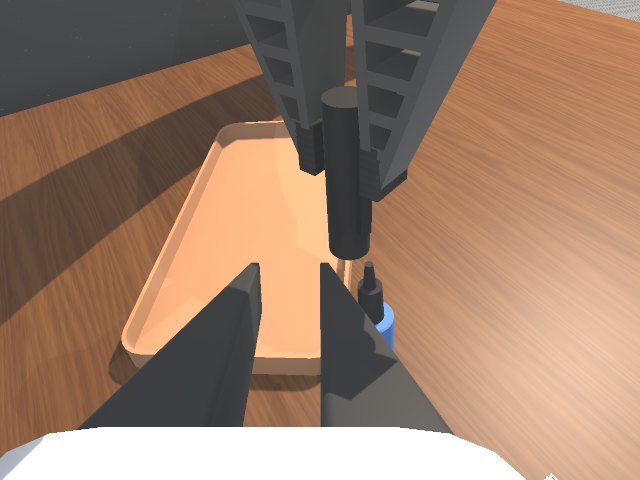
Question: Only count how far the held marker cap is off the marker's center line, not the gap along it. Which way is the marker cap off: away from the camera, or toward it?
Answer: away
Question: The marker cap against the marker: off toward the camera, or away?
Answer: away
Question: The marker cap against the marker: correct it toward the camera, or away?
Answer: toward the camera
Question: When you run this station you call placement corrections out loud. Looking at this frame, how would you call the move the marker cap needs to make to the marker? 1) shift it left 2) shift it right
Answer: 2
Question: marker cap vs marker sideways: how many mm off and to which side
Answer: 6 mm, left
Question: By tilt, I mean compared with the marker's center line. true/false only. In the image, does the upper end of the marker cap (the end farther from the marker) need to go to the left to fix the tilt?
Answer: true
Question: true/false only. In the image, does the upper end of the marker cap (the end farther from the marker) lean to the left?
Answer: false
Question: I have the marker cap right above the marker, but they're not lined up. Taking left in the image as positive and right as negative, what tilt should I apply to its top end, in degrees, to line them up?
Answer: 2.6°
